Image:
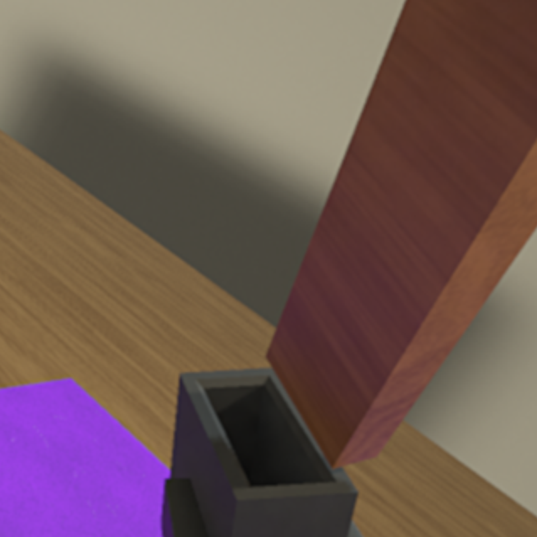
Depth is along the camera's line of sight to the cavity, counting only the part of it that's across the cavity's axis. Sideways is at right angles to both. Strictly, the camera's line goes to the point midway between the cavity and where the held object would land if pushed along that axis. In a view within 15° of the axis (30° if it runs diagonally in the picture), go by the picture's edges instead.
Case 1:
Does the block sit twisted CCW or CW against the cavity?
It sits twisted 10° CCW.
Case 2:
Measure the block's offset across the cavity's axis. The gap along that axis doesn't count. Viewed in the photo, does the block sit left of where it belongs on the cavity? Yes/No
No
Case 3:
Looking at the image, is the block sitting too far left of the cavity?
No
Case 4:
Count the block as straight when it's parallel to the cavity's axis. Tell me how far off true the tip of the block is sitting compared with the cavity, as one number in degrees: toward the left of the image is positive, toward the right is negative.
8°
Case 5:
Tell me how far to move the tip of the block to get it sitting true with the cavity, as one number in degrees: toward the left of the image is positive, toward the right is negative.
-8°
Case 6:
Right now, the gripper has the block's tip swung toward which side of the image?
Left
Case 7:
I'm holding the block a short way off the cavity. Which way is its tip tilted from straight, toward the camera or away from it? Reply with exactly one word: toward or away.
away
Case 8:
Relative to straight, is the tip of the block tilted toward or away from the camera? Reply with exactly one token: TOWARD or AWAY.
AWAY
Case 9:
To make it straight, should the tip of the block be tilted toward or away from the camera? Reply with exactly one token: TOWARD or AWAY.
TOWARD
